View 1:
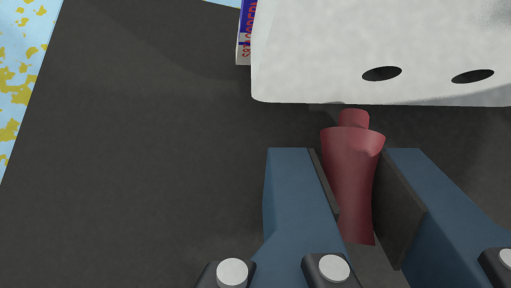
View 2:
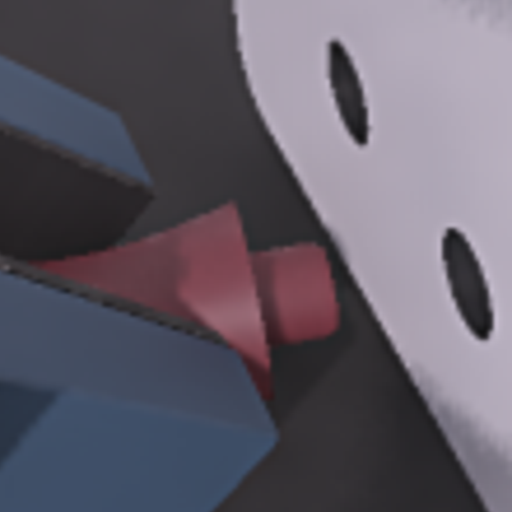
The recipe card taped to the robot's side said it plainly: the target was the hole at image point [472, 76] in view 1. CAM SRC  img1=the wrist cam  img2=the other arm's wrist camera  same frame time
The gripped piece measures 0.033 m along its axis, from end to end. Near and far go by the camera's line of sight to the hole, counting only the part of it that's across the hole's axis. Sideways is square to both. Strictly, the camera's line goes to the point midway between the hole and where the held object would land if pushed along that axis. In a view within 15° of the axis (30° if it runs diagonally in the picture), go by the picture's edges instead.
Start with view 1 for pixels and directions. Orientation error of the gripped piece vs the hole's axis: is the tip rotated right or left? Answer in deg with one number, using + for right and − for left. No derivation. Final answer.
10
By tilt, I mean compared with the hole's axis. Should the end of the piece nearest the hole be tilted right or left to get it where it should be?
left
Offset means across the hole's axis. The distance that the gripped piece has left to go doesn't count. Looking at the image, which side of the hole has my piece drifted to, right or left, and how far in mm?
Left, 26.5 mm
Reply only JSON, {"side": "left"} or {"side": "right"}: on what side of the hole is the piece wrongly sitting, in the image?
{"side": "left"}
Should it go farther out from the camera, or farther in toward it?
Farther in toward the camera, 5.2 mm.
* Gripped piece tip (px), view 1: (354, 112)
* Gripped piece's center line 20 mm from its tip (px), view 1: (346, 186)
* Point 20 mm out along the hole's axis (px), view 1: (486, 166)
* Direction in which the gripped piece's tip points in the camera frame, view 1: [0.17, -0.97, 0.19]
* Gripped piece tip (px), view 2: (329, 287)
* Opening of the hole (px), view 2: (467, 284)
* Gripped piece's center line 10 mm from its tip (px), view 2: (211, 310)
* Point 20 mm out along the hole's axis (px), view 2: (190, 375)
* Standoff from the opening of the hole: 2.8 mm
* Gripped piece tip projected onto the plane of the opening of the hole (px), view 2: (360, 277)
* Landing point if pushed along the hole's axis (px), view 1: (353, 102)
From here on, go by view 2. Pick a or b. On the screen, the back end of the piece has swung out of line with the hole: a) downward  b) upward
b
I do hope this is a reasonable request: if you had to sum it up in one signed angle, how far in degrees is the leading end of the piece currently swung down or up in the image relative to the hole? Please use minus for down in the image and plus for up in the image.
-7°
